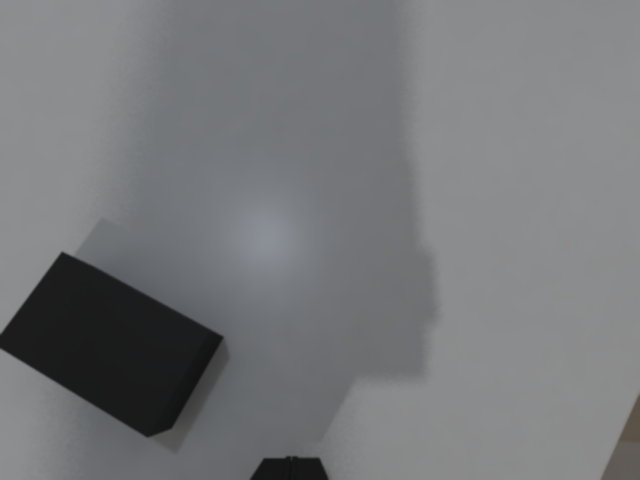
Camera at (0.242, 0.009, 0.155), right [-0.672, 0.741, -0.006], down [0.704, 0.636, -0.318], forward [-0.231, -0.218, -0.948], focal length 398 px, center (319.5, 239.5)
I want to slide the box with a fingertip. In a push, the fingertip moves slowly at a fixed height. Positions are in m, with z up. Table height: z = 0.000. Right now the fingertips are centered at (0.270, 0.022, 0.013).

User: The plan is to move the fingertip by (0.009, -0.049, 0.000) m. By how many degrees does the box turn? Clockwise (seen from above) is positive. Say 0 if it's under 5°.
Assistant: 0

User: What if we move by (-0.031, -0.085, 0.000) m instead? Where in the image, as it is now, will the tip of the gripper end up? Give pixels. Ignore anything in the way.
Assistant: (185, 232)

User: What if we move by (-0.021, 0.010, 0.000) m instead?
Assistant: (360, 439)
